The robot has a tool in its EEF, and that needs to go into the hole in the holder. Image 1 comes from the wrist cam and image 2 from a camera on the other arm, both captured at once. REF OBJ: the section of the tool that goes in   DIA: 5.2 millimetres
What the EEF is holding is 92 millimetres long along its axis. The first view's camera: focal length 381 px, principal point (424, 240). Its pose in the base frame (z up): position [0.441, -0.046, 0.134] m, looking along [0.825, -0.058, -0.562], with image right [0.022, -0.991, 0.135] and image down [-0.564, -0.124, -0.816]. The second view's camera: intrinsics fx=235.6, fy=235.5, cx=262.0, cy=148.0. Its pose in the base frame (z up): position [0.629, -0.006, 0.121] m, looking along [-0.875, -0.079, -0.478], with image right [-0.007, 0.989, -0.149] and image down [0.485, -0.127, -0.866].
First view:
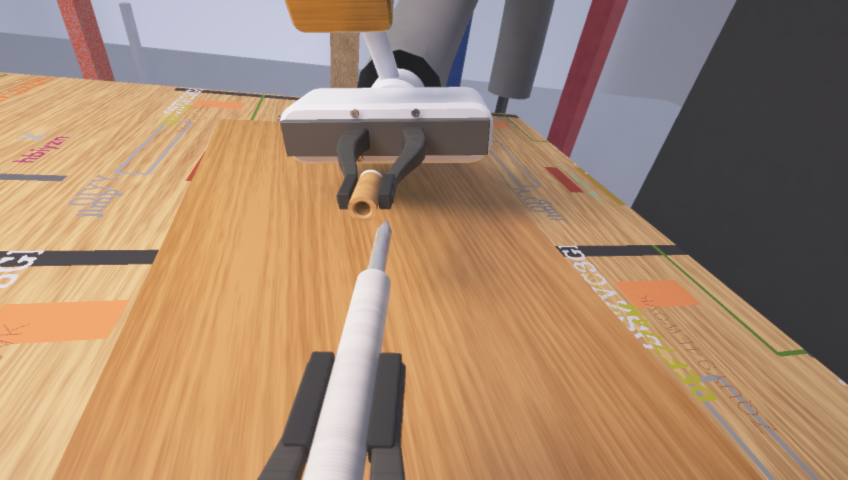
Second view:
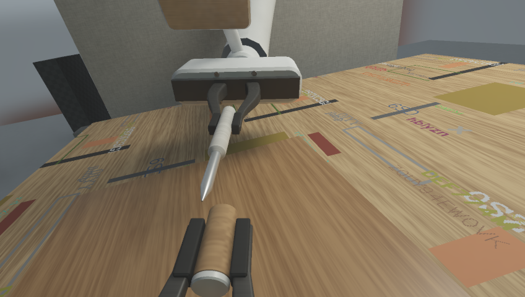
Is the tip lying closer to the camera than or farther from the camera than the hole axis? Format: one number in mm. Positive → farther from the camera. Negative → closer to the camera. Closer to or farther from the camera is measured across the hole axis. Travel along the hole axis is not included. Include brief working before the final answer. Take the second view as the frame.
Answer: The second view: tip at (201, 201), hole at (223, 214)
The first view: tip at (386, 221), hole at (362, 209)
Let g be the gap along the axis, d the offset away from the second view's camera, and s the offset to the right in the second view
s ≈ -9.2 mm
In the second view it looks 3.7 mm out along the axis: 0.74 g - 0.67 d - 0.05 s = 3.7
In the first view it looks 1.1 mm out along the axis: 0.48 g + 0.69 d + 0.54 s = 1.1
Solving: g = 7.6 mm, d = 3.5 mm
=> +3.5
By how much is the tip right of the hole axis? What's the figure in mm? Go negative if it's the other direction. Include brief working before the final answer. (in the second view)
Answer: Tip at (201, 201), hole at (223, 214)
Gap along the axis ≈ 7.5 mm
Pushed straight in, it lands at (197, 215)
Its miss has a component of 25.0 px left
Scale that way ≈ 2.72 px/mm
Offset = 25.0 / 2.72 = 9.2 mm
=> -9.2
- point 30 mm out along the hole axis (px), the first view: (347, 254)
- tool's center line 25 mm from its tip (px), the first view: (378, 261)
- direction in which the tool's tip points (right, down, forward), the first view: [0.02, -0.52, 0.85]
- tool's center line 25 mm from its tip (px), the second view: (213, 164)
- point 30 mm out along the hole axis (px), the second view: (232, 166)
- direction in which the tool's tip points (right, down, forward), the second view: [0.00, 0.53, -0.85]
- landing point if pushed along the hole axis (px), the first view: (388, 211)
